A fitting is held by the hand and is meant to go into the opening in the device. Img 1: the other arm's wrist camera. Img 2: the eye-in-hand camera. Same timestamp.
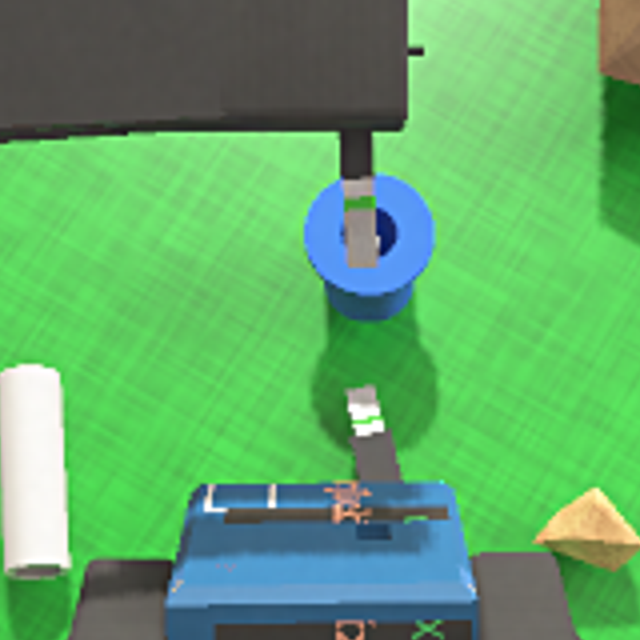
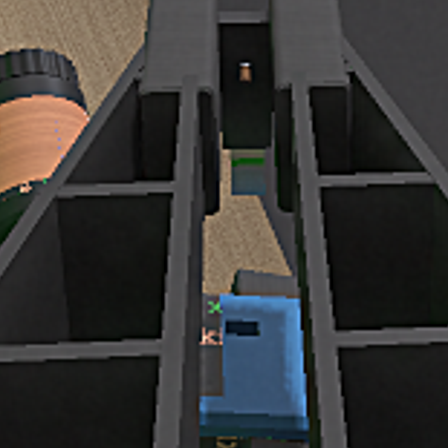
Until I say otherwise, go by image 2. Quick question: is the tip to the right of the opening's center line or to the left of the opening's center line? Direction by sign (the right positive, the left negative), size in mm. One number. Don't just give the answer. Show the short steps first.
Tip at [248, 189], opening at [242, 328]
Gap along the axis ≈ 28.5 mm
Pushed straight in, it lands at [227, 330]
Its miss has a component of 13.8 px to the left
Scale that way ≈ 5.98 px/mm
Offset = 13.8 / 5.98 = 2.3 mm
=> -2.3
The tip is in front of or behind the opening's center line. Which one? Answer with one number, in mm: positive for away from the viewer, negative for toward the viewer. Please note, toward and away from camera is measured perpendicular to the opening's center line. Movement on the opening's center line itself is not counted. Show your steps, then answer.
Image 2: tip at [248, 189], opening at [242, 328]
Image 1: tip at [363, 266], opening at [373, 531]
Let g be the gap along the axis, d the offset away from image 2's camera, and s the offset to the right in image 2
s ≈ -2.3 mm
In image 2 it looks 21.2 mm out along the axis: 0.77 g + 0.64 d = 21.2
In image 1 it looks -0.9 mm across the axis (right is positive): 0.99 d - 0.11 s = -0.9
Solving: g = 28.5 mm, d = -1.2 mm
=> -1.2
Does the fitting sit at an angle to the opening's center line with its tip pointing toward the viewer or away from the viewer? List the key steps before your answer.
If it were straight, the fitting would be seen about 56° from end-on
It's seen about 53° from end-on
Its rear end leans 56 - 53 = 3° toward the viewer, so its tip points away from the viewer
=> away
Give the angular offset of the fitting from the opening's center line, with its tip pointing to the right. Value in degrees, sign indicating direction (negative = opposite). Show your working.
Tip at [248, 189]
30 mm back along its center line: [244, 27]
If it were straight, that would be at [272, 23]
The difference has a component of 27.4 px to the left
At about 6.73 px/mm, that's 27.4 / 6.73 = 4.1 mm
Its rear end leans asin(4.1 / 30) = 8° that way, so its tip points to the right
=> 8
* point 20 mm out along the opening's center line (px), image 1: [372, 351]
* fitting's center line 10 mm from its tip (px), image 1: [358, 169]
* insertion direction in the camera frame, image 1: [0.00, 0.95, 0.32]
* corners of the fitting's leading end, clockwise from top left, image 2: [231, 183], [264, 182], [265, 195], [231, 196]
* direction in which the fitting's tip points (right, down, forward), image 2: [0.00, 0.89, 0.46]
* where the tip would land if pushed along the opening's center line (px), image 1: [365, 524]
